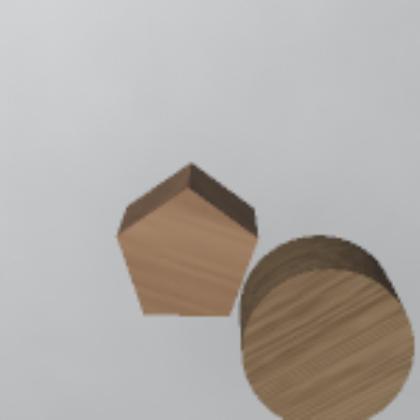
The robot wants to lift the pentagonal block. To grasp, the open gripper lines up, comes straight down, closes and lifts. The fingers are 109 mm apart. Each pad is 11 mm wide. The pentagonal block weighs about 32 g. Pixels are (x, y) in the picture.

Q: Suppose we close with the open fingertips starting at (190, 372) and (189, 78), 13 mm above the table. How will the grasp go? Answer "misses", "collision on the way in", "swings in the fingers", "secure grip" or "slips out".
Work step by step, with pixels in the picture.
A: Way in: clear.
The fingers overlap it by 25 mm from their tips.
Width at the pads: 44 mm
Once gripped, the pads press on it head-on.
Weight: about 32 g
Center of mass: (189, 242), 2 mm horizontally from the middle of where it's gripped
The pads can hold that.
Answer: secure grip
